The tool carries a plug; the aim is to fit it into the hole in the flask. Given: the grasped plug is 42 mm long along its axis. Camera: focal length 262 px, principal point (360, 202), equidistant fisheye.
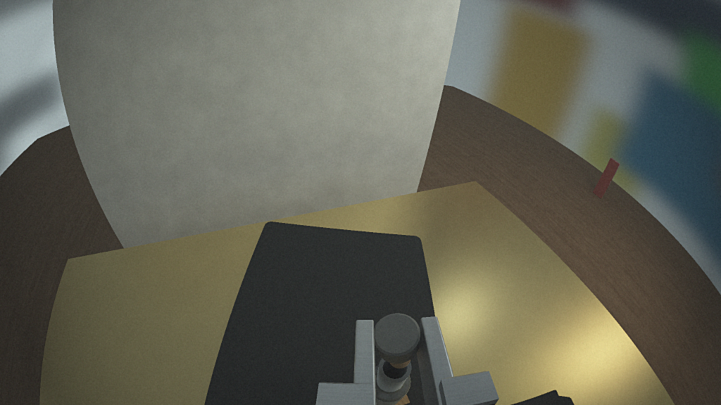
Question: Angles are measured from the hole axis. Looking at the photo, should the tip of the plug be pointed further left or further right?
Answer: It should be pointed further left.

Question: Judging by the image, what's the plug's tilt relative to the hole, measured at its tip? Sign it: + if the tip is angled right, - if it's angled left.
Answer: 7.9°

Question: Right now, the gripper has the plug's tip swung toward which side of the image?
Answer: Right
